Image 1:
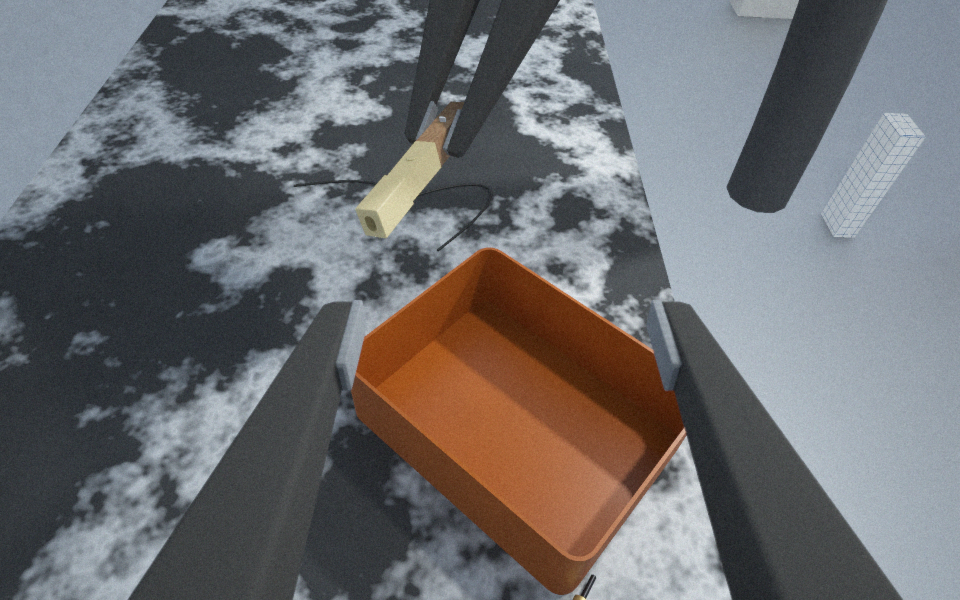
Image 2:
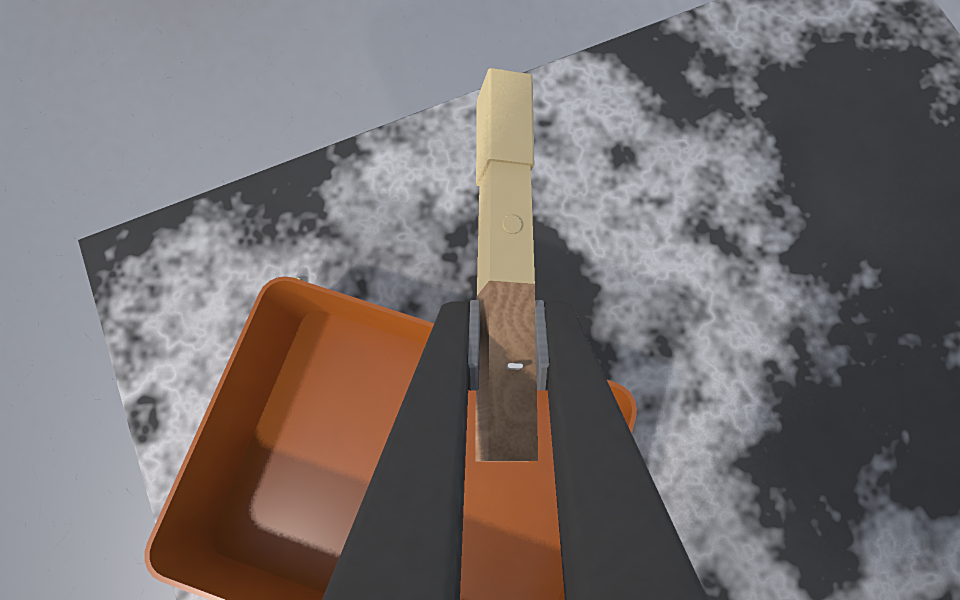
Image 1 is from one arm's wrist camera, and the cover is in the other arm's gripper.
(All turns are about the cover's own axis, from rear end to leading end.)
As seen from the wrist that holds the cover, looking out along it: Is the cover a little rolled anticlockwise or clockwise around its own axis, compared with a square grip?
Clockwise
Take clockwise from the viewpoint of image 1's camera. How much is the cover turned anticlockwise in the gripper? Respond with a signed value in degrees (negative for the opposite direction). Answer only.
14
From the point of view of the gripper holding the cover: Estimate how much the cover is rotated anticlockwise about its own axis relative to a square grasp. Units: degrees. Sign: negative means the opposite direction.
-14
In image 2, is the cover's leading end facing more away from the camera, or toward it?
Away
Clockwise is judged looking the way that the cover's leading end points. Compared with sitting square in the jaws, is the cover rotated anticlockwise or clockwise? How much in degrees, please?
14° clockwise
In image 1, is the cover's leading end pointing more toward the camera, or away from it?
Toward
